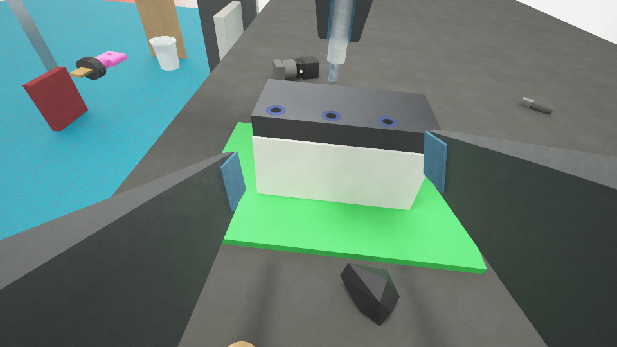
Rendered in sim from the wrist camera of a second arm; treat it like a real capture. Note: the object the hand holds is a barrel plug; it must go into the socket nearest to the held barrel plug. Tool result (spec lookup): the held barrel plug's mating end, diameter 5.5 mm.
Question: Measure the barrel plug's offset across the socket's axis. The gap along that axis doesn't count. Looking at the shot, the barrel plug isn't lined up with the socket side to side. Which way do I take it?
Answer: Right
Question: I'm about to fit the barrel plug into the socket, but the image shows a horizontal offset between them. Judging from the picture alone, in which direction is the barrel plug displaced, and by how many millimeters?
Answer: Left, 2 mm.
